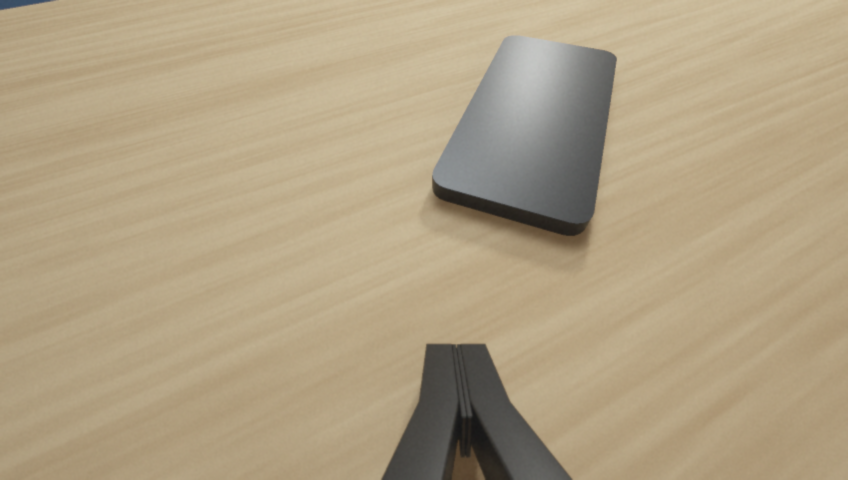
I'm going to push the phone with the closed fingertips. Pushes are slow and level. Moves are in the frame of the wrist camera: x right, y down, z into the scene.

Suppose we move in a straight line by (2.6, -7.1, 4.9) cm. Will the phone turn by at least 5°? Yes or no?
No

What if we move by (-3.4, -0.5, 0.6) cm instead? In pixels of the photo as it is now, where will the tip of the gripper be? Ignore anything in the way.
(362, 339)

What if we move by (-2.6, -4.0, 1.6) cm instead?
(386, 245)
